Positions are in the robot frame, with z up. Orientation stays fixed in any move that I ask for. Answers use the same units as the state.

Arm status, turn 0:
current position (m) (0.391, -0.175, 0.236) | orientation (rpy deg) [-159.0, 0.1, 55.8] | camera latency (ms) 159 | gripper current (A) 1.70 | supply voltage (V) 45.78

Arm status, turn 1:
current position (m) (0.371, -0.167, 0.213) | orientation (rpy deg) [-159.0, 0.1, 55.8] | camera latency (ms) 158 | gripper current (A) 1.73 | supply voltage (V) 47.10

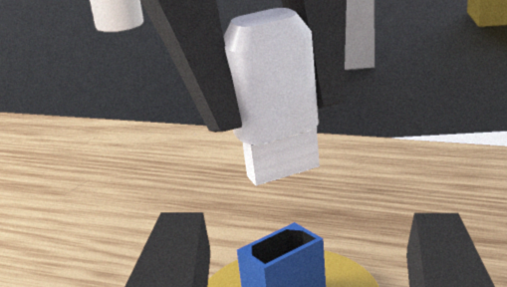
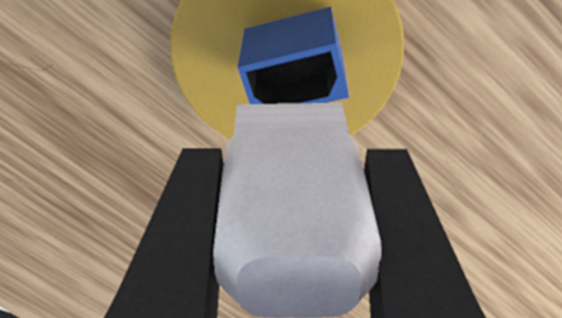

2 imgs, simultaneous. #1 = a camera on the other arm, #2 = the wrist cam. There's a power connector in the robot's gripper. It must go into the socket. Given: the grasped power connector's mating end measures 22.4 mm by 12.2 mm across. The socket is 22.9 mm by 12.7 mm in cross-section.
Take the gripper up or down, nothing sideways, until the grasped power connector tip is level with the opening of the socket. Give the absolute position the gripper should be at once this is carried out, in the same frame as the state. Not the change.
(0.371, -0.167, 0.182)
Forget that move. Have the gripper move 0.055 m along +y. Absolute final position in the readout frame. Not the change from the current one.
(0.371, -0.112, 0.213)
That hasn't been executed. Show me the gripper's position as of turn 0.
(0.391, -0.175, 0.236)
